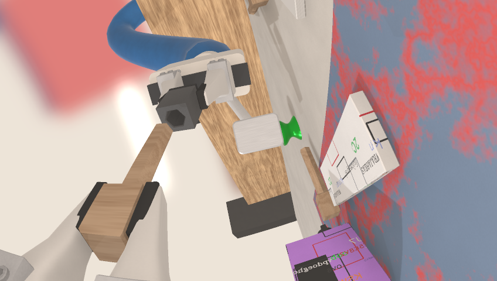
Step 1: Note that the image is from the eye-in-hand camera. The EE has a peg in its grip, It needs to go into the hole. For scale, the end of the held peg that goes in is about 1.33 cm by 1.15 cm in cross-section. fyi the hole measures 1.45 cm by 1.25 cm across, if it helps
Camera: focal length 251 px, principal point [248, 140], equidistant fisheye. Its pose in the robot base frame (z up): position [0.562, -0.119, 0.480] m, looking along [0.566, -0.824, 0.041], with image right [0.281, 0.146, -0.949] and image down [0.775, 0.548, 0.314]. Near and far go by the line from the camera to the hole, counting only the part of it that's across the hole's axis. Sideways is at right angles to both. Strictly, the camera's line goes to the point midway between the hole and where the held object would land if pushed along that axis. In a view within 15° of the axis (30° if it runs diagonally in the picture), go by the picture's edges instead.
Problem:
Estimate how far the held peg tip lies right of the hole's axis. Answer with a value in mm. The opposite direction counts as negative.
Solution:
-2.9
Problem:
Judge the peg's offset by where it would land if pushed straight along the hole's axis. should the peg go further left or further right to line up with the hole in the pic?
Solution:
further right
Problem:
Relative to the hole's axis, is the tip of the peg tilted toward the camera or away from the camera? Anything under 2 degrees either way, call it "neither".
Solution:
away
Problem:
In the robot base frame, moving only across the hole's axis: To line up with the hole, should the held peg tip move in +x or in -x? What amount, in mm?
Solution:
+x, 1.2 mm
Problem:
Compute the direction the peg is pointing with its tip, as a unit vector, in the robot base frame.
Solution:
[0.10, -0.99, -0.07]
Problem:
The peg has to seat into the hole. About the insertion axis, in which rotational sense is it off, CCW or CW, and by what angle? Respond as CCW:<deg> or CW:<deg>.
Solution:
CW:9
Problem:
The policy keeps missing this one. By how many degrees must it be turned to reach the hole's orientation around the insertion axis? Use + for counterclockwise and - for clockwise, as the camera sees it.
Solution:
9°
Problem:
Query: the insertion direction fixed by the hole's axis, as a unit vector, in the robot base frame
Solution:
[0.00, -0.98, -0.20]
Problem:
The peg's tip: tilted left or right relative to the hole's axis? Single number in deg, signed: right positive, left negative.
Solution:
0
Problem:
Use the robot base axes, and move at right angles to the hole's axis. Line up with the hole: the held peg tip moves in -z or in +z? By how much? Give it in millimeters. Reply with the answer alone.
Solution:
-z, 3.0 mm
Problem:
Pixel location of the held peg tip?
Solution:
[163, 131]
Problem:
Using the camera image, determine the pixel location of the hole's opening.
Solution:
[175, 118]
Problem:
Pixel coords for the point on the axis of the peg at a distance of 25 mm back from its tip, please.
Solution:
[152, 152]
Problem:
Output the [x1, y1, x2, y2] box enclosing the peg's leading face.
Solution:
[153, 123, 172, 139]
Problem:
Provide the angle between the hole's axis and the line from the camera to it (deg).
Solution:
37 degrees
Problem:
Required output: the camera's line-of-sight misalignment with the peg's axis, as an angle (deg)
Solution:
32 degrees
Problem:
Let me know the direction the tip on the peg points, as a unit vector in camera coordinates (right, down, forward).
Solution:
[-0.05, -0.49, 0.87]
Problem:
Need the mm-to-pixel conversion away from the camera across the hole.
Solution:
1.2
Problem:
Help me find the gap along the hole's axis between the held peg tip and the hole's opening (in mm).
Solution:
15.9 mm
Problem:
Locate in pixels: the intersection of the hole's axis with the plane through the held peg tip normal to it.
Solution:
[168, 132]
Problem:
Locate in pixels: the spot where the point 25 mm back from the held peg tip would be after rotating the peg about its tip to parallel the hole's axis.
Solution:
[149, 157]
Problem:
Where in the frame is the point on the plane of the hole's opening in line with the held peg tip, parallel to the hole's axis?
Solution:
[170, 118]
